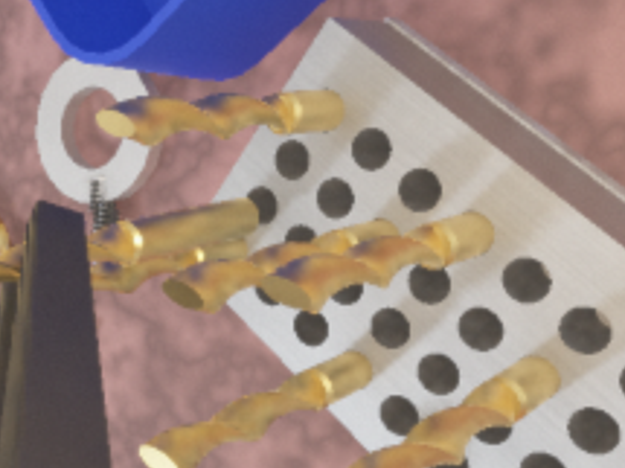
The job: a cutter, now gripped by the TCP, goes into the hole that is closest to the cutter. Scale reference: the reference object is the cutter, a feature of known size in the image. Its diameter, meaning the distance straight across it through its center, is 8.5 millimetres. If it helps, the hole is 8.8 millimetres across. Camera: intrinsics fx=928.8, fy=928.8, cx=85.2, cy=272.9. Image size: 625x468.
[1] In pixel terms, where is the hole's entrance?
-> (261, 205)
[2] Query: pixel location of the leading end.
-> (244, 216)
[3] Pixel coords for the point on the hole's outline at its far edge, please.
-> (244, 209)
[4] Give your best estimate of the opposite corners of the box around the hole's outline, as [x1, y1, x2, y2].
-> [244, 186, 277, 225]
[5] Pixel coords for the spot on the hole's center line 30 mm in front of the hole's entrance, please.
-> (177, 221)
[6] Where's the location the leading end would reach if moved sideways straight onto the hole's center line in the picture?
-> (234, 210)
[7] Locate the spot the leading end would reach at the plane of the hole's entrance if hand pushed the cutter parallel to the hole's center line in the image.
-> (271, 211)
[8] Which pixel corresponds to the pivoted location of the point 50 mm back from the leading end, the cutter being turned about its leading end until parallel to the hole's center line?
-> (82, 248)
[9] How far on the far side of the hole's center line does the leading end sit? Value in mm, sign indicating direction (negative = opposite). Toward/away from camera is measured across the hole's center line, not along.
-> -2
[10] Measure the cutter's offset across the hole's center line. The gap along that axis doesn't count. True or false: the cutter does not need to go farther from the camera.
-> False
